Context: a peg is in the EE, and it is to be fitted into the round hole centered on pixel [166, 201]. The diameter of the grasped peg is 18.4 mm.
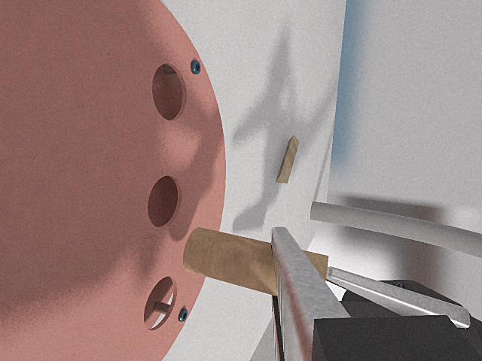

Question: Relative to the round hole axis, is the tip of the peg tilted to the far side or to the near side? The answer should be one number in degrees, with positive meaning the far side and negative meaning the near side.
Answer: -5.0
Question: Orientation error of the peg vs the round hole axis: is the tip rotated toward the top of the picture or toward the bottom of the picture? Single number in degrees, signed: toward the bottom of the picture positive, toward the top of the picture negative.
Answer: -1.1
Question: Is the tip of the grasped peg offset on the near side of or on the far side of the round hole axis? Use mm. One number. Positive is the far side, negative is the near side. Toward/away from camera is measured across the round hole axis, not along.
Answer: 12
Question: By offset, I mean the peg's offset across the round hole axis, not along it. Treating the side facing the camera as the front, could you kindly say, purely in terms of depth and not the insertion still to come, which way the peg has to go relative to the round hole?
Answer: Toward the front
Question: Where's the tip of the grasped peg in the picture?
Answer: (194, 248)
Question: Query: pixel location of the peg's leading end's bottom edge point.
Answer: (188, 271)
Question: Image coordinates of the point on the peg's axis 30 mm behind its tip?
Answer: (263, 266)
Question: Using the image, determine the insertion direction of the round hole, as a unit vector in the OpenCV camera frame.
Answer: [-0.92, -0.10, 0.38]
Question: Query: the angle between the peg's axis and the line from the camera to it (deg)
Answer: 65.9°
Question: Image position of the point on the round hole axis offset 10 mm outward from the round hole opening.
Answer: (186, 205)
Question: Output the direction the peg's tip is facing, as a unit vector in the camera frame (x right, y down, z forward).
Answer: [-0.94, -0.14, 0.30]
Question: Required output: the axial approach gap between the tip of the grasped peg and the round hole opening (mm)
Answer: 11 mm
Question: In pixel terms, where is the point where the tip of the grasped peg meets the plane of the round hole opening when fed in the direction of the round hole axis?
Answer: (172, 243)
